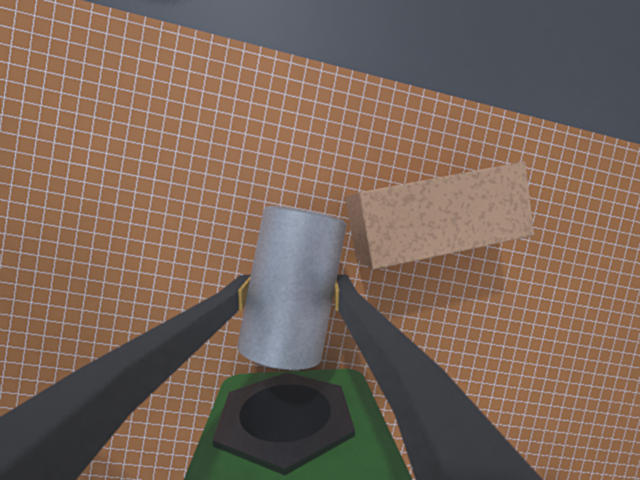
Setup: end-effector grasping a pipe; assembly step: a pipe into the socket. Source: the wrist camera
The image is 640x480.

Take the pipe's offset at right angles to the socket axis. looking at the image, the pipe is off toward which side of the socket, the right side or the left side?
the left side
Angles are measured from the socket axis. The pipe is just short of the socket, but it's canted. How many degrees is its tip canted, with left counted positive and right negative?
+11°
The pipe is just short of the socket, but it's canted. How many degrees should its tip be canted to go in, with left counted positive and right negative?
-11°
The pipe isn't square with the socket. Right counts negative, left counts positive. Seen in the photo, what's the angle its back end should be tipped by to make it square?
11°
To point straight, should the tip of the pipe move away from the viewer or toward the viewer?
away
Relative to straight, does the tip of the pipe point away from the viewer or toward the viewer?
toward
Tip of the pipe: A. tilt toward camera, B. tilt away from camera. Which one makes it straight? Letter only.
B
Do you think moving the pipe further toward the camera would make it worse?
No
